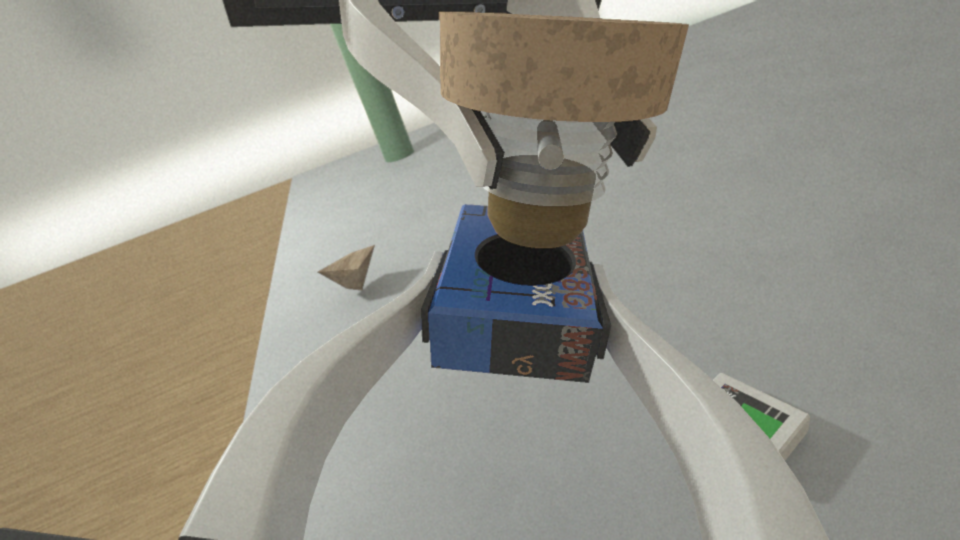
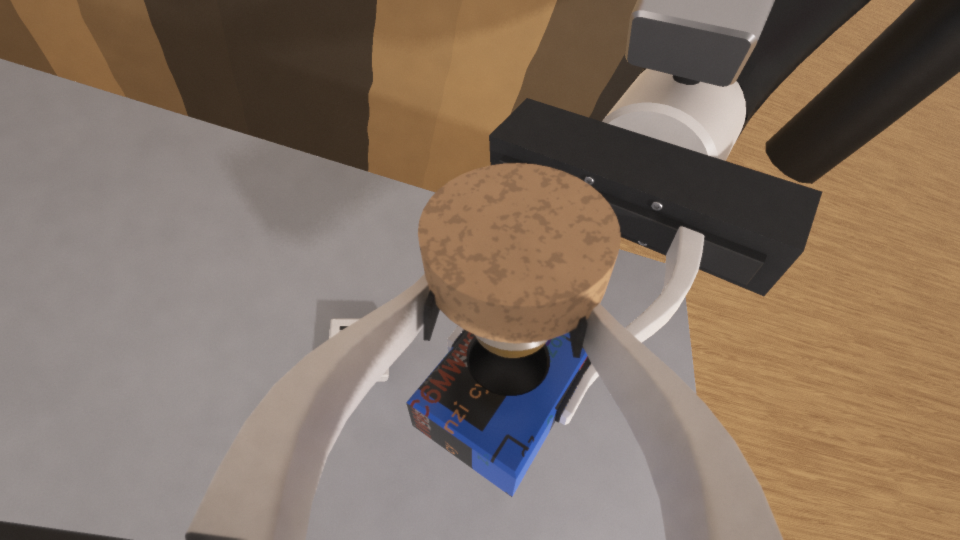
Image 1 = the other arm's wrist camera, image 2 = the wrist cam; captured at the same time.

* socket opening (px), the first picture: (524,255)
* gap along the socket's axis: 12.4 mm
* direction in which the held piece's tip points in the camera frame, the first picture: [-0.04, 0.85, 0.52]
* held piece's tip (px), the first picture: (535,228)
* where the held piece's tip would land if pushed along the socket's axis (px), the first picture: (531,263)
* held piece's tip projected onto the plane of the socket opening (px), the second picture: (509,346)
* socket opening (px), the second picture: (508,356)
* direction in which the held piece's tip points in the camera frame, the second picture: [0.02, 0.64, 0.77]
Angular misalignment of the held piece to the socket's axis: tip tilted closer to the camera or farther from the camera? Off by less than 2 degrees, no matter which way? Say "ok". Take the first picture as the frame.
closer
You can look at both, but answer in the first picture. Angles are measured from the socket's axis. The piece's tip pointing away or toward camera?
toward
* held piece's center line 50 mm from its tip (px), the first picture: (558,30)
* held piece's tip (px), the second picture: (511,328)
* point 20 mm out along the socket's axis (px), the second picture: (511,326)
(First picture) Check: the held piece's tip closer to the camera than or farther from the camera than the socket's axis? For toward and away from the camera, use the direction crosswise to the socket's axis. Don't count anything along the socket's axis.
closer
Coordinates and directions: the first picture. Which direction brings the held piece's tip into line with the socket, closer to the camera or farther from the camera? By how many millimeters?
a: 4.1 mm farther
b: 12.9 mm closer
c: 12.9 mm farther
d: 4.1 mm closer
a
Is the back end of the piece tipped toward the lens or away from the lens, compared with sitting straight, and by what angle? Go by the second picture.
Toward the lens, 2°
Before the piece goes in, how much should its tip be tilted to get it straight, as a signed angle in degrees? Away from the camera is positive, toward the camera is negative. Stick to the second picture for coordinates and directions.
-2°
